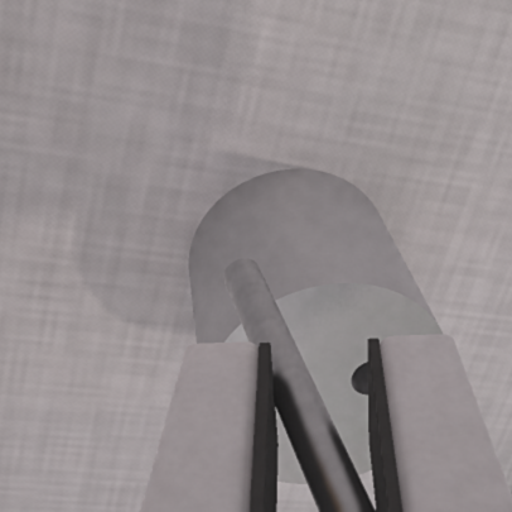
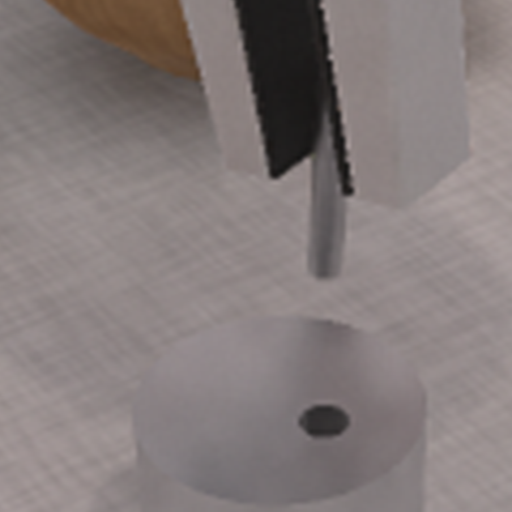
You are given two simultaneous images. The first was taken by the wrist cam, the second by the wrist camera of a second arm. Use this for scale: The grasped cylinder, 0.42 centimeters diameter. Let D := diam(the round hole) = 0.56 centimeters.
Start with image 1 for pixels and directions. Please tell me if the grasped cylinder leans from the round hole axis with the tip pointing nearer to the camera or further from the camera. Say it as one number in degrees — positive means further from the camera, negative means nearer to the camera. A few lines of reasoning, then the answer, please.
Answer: Tip at [240, 271]
30 mm back along its center line: [334, 483]
If it were straight, that would be at [282, 474]
The difference has a component of 28.5 px further from the camera
At about 8.7 px/mm, that's 28.5 / 8.7 = 3.3 mm
Its tail end leans asin(3.3 / 30) = 6° that way, so its tip points nearer to the camera
Answer: -6
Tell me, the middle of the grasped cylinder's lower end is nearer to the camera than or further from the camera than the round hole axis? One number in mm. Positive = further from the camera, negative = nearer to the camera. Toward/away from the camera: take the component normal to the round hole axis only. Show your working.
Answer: Image 1: tip at [240, 271], round hole at [372, 377]
Image 2: tip at [324, 270], round hole at [324, 421]
Let g be the gap along the axis, d the offset away from image 1's camera, and s the offset to the right in image 1
s ≈ -11.4 mm
In image 1 it looks -16.1 mm out along the axis: 0.69 g + 0.73 d + 0.05 s = -16.1
In image 2 it looks 17.8 mm out along the axis: 0.76 g - 0.57 d - 0.3 s = 17.8
Solving: g = 1.7 mm, d = -22.9 mm
Answer: -22.9
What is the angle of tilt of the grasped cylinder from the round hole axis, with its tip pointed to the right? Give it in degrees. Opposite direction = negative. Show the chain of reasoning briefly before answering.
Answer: Tip at [240, 271]
30 mm back along its center line: [334, 483]
If it were straight, that would be at [282, 474]
The difference has a component of 46.1 px to the right
At about 12.09 px/mm, that's 46.1 / 12.09 = 3.8 mm
Its tail end leans asin(3.8 / 30) = 7° that way, so its tip points to the left
Answer: -7
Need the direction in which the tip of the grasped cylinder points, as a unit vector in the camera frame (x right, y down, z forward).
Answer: [-0.32, -0.46, 0.83]
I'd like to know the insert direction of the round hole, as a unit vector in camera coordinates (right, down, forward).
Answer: [-0.17, -0.41, 0.89]
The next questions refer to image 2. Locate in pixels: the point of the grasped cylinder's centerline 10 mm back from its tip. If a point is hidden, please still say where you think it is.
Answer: [328, 206]
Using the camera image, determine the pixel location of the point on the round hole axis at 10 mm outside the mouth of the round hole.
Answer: [322, 348]
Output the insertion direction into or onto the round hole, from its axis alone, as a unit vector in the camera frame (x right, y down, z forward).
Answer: [0.01, 0.71, 0.71]
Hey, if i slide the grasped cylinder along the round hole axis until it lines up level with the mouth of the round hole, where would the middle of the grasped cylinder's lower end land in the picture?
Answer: [324, 282]
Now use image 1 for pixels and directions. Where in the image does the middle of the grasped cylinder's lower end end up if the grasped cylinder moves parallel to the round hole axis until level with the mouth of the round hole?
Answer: [238, 263]
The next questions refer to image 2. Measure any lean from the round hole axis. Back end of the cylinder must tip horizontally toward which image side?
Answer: Left
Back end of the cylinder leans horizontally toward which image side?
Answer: Right
